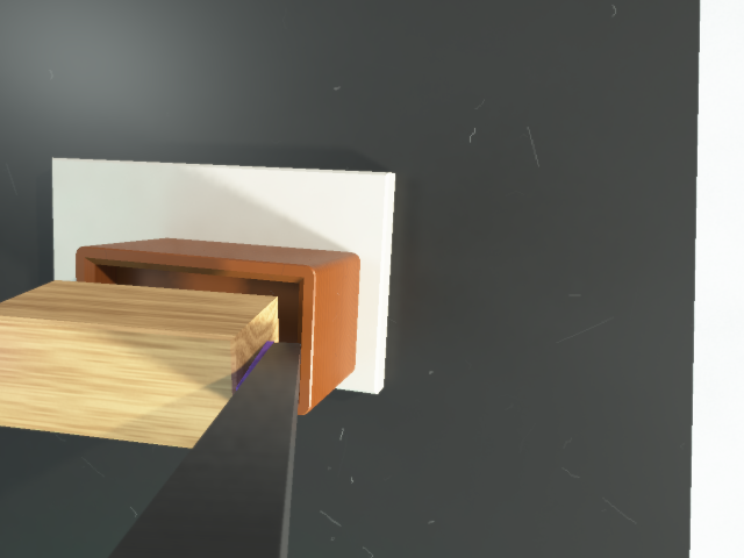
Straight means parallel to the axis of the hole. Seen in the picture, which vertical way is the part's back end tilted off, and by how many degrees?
Down, 10°

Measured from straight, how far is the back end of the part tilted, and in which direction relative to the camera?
2°, toward the camera

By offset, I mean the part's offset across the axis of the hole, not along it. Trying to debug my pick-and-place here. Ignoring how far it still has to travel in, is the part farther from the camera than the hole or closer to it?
Closer

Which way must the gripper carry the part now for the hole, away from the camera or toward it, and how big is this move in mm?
Away from the camera, 0.8 mm.

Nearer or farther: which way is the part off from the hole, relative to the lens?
Nearer
